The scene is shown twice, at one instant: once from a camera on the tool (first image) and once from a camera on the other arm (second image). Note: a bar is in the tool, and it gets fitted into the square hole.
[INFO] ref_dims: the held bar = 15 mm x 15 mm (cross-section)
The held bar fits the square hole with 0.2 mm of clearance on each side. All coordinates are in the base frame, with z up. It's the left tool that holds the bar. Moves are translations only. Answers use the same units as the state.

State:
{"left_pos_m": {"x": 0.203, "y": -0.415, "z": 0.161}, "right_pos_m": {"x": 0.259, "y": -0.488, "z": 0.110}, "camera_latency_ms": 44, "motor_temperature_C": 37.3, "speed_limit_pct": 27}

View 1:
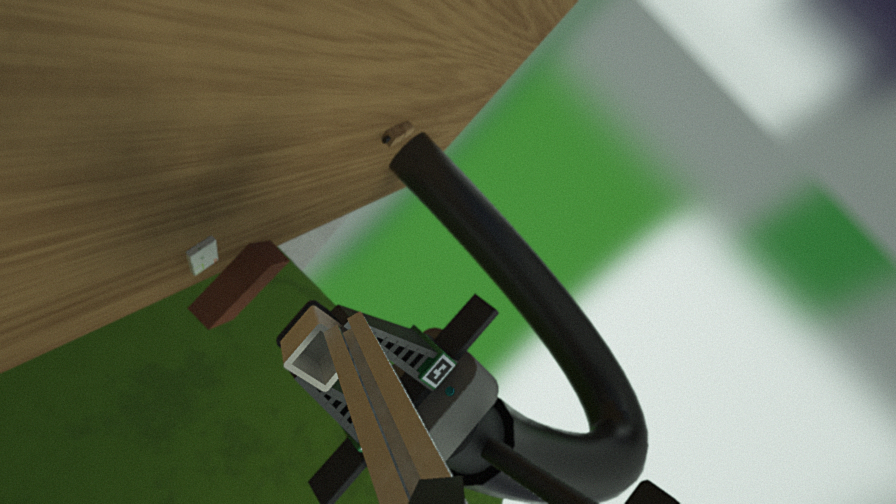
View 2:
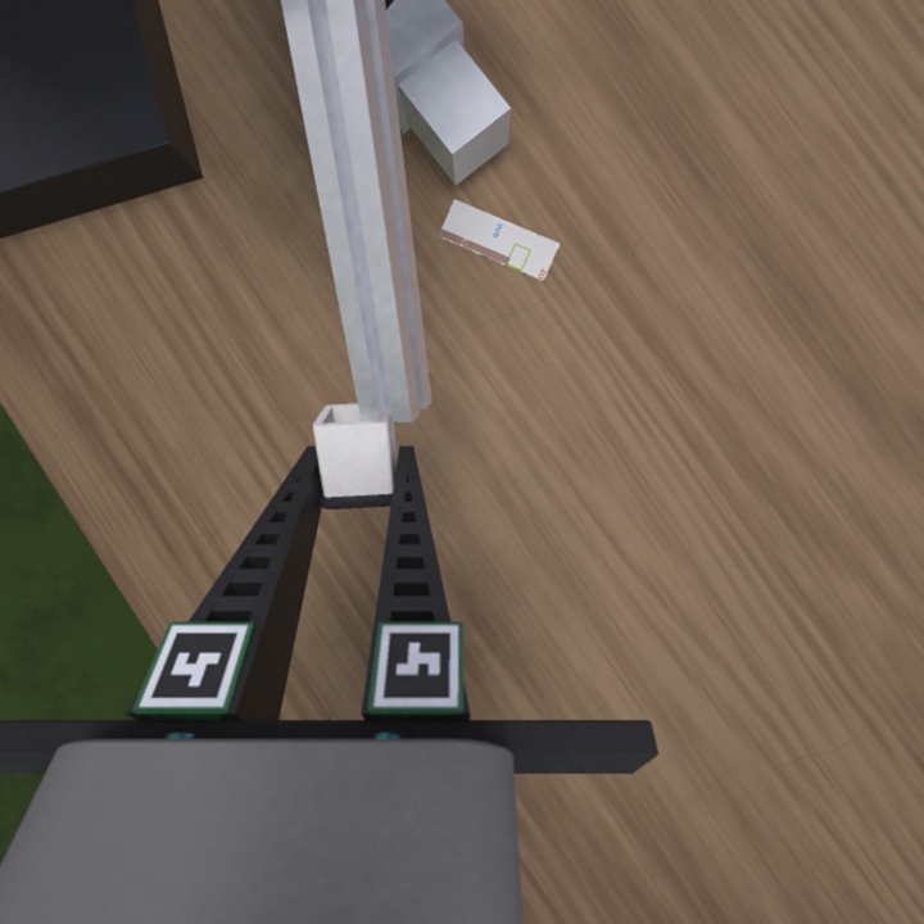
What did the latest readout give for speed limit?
27%
